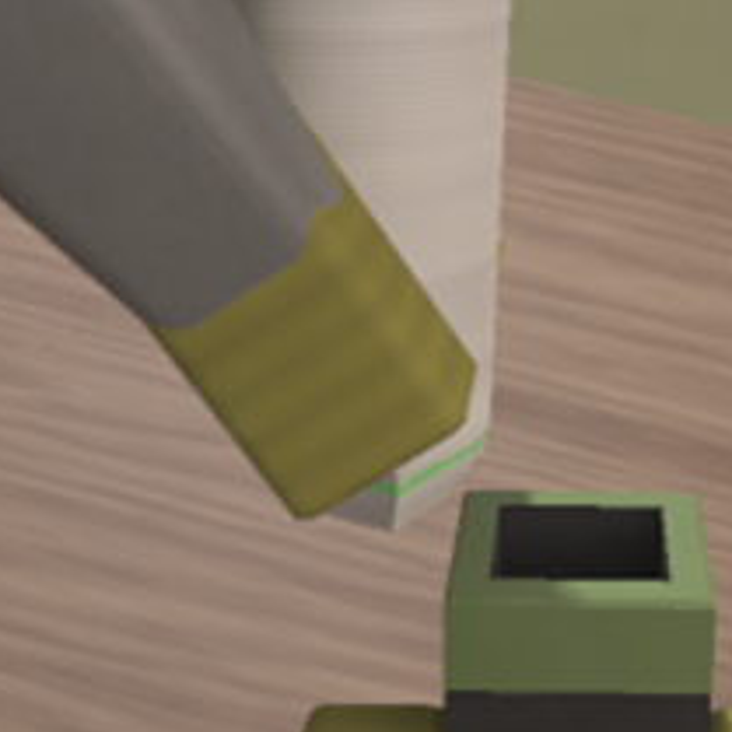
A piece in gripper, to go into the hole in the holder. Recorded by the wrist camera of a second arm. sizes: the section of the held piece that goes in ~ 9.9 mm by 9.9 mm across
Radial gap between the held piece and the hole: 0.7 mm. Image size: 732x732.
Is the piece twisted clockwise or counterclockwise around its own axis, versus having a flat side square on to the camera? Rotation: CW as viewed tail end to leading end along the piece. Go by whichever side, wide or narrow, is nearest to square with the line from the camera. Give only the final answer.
Clockwise
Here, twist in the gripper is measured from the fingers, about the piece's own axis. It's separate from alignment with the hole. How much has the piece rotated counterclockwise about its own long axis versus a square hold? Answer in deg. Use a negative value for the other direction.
-28
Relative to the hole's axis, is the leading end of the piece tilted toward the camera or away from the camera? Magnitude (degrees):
0 degrees
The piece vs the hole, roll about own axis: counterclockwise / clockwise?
Clockwise
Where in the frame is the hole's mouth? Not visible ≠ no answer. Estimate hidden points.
(580, 540)
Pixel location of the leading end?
(378, 503)
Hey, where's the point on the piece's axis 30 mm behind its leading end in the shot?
(366, 31)
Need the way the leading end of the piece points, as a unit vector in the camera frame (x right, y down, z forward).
[-0.03, 0.95, 0.33]
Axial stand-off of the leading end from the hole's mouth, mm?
2.3 mm
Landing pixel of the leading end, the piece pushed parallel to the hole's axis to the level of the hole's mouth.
(379, 535)
